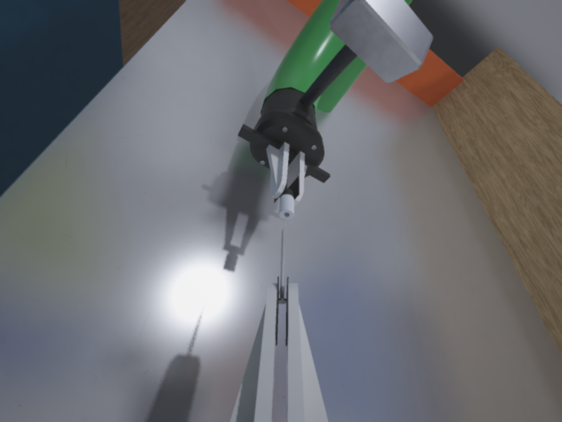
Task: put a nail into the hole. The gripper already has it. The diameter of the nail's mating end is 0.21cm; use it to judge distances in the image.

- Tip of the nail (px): (283, 227)
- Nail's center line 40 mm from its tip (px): (282, 289)
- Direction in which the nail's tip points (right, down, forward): [0.02, -0.71, 0.70]
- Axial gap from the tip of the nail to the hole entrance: 28 mm
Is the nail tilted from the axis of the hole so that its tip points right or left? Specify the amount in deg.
0 deg
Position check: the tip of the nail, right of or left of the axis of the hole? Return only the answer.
Left
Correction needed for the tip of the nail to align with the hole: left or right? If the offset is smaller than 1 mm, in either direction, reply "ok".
Right
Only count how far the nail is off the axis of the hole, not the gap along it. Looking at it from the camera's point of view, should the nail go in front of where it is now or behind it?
behind
